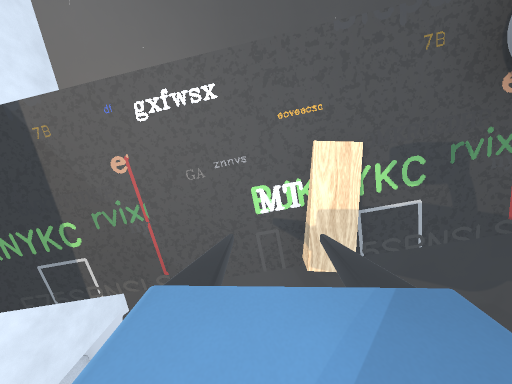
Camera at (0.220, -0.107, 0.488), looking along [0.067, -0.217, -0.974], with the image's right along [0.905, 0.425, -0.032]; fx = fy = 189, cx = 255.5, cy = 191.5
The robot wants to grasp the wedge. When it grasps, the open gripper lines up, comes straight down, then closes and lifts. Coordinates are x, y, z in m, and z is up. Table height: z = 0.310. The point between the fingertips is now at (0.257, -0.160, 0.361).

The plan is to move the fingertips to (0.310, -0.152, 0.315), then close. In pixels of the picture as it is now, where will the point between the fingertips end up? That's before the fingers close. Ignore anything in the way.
(325, 231)

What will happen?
It's held firmly, and lifts cleanly.

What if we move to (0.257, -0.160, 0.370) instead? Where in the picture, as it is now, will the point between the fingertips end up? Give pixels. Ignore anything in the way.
(277, 243)

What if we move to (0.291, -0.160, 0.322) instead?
(306, 233)

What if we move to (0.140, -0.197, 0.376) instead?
(92, 222)

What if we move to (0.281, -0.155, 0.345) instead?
(303, 236)

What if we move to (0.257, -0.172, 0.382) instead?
(270, 268)

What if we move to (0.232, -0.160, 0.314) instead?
(249, 204)

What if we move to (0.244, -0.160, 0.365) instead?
(260, 232)
